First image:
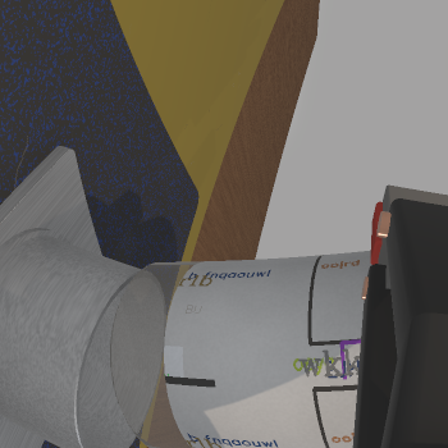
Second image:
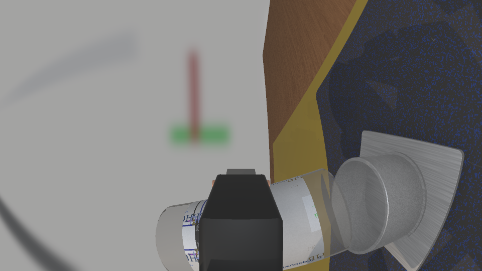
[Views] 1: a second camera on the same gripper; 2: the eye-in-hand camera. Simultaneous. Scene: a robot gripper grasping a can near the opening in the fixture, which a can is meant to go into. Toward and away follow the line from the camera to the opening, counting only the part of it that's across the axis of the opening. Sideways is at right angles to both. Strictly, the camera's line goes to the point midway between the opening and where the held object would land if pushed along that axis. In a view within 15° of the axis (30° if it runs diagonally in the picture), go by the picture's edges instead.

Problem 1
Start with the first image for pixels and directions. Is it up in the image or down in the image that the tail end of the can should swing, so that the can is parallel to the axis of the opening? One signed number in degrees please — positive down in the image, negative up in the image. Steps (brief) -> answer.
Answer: Leading end at [164, 357]
50 mm back along its center line: [320, 360]
If it were straight, that would be at [322, 396]
The difference has a component of 32.0 px up in the image
At about 3.22 px/mm, that's 32.0 / 3.22 = 9.9 mm
Its tail end leans asin(9.9 / 50) = 11° that way, so its leading end points down in the image
=> 11
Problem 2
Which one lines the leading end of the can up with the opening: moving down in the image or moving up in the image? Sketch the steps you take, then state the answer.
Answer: Leading end at [164, 357], opening at [128, 370]
Gap along the axis ≈ 10.8 mm
Pushed straight in, it lands at [133, 347]
Its miss has a component of 23.4 px up in the image
Scale that way ≈ 2.96 px/mm
Offset = 23.4 / 2.96 = 7.9 mm
=> Down
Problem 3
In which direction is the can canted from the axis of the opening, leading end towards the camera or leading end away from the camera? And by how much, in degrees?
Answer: 14° away
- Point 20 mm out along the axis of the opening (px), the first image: [186, 389]
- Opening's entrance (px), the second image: [353, 206]
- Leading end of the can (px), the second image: [334, 209]
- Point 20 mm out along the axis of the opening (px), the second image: [328, 211]
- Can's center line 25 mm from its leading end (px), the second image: [301, 220]
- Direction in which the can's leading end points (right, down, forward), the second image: [0.95, -0.29, -0.13]
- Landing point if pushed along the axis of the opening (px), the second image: [347, 206]
